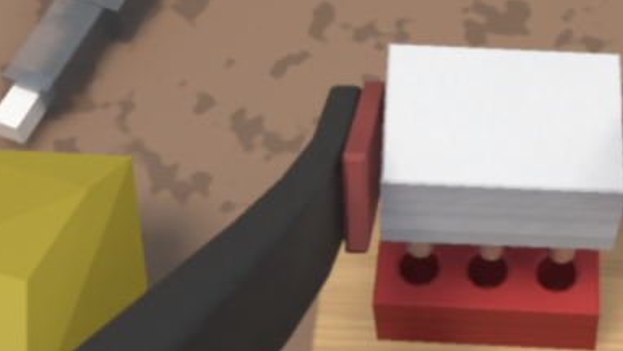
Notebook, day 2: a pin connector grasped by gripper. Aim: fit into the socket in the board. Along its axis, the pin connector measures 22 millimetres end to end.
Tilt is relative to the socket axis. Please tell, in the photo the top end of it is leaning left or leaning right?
right
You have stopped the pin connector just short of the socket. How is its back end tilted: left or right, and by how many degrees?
Right, 4°
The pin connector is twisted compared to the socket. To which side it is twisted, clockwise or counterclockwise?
Counterclockwise
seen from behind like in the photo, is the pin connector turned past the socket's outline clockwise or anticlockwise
anticlockwise
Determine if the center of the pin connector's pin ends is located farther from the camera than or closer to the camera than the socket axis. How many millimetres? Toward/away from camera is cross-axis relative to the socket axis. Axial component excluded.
0.1 mm closer
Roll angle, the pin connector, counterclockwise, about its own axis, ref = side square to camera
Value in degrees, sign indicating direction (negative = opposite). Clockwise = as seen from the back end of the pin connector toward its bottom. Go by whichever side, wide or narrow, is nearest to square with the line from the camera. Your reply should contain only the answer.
+7
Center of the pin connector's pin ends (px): (491, 216)
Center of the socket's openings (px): (489, 237)
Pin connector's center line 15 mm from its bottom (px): (500, 148)
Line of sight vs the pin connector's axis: 29 degrees
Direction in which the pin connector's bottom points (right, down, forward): [-0.06, 0.62, 0.78]
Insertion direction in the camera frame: [0.01, 0.64, 0.77]
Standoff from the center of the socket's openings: 5.1 mm
